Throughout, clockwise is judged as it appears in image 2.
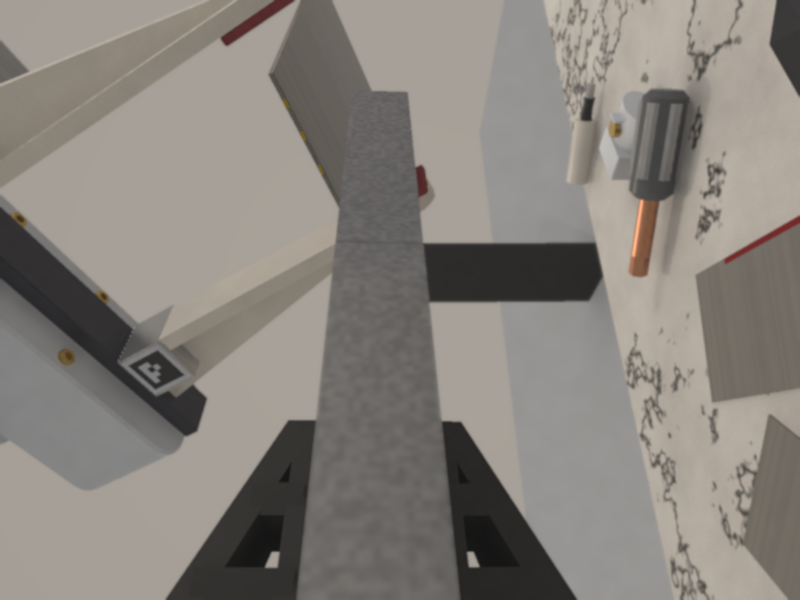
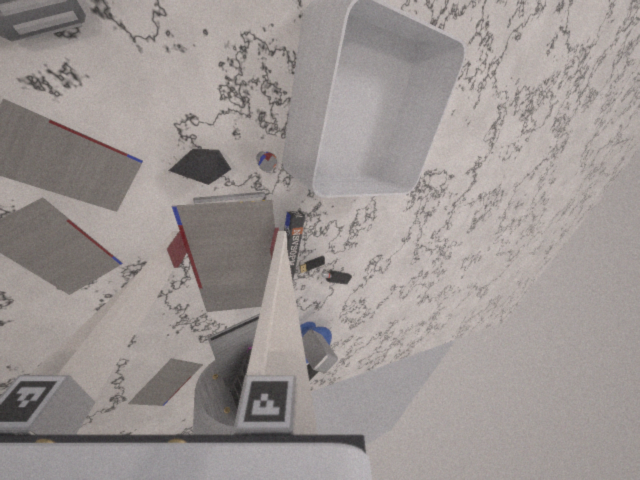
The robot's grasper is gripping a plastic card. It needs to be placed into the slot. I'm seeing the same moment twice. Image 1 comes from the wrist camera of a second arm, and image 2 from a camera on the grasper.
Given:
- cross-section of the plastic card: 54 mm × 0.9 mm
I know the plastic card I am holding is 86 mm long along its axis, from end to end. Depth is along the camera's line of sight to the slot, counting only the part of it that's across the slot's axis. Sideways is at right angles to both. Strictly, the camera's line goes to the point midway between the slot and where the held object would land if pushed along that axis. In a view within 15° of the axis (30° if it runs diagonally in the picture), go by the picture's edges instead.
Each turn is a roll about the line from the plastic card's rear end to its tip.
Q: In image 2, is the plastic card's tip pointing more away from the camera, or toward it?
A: Away

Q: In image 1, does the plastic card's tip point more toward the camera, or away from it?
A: Toward

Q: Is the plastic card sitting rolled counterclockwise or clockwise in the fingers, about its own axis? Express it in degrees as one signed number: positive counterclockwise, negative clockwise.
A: +8.2
